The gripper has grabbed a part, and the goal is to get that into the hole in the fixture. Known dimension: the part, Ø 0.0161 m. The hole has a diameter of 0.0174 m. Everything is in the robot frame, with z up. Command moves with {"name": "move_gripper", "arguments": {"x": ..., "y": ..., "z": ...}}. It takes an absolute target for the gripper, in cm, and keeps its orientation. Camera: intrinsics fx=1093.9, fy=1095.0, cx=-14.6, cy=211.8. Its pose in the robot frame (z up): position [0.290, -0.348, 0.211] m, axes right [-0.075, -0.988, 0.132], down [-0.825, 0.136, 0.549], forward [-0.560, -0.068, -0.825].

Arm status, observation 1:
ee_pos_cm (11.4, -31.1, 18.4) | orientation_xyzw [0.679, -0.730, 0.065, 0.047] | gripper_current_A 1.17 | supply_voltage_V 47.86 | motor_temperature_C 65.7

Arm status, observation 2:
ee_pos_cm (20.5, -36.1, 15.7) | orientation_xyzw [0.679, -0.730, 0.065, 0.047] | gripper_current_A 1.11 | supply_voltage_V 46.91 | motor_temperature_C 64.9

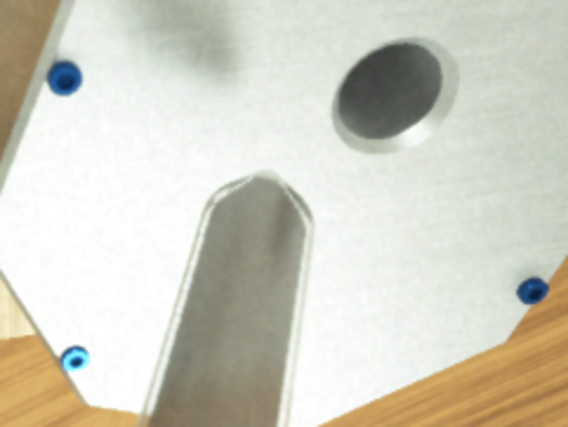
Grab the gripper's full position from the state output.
(20.5, -36.1, 15.7)
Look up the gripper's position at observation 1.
(11.4, -31.1, 18.4)
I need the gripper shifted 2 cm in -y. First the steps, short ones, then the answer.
Now at (20.5, -36.1, 15.7)
Move by (0.0, -2.0, 0.0)
x: 20.5 + 0.0 = 20.5
y: -36.1 - 2.0 = -38.1
z: 15.7 + 0.0 = 15.7
So: {"name": "move_gripper", "arguments": {"x": 20.5, "y": -38.1, "z": 15.7}}
